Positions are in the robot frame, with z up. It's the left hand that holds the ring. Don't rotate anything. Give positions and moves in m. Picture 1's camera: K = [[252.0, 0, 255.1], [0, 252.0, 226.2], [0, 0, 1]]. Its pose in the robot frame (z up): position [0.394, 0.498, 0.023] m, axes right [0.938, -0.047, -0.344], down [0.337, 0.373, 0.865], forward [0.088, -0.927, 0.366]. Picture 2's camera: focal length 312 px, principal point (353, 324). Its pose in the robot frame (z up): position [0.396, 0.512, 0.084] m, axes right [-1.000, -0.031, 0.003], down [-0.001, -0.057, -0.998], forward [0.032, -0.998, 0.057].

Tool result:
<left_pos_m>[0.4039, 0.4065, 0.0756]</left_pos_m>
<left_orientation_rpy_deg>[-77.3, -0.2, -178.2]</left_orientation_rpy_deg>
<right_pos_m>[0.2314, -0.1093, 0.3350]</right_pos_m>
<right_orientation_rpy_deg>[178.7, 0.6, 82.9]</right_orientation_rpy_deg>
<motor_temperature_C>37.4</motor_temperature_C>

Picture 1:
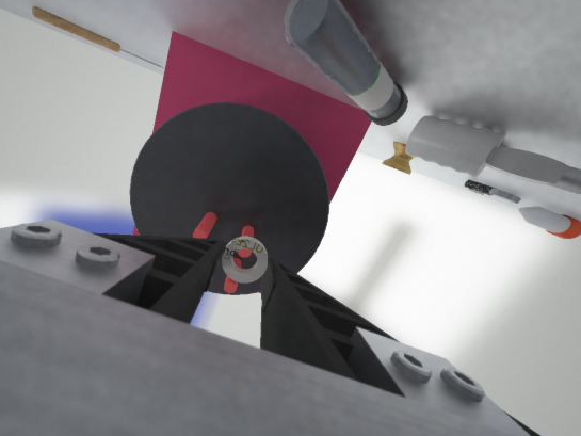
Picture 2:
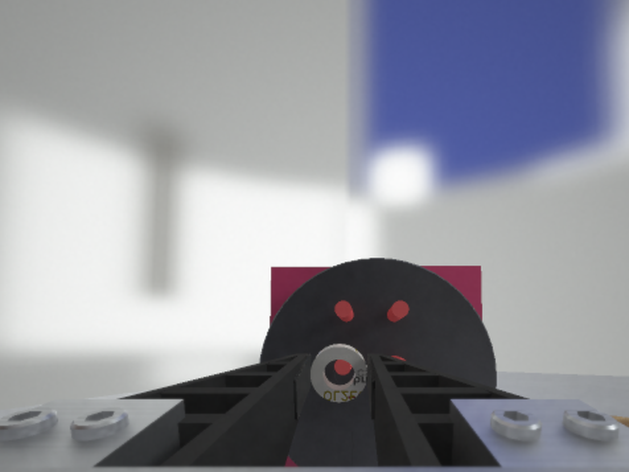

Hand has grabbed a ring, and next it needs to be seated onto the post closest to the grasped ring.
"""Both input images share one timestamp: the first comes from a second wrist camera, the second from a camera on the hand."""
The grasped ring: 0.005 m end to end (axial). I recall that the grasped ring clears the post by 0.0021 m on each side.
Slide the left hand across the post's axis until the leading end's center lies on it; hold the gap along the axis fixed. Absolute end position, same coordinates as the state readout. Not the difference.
[0.4033, 0.4065, 0.0765]
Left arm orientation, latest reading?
[-77.3, -0.2, -178.2]
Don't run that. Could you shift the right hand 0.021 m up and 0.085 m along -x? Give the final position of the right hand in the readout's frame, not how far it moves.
[0.1464, -0.1093, 0.3560]
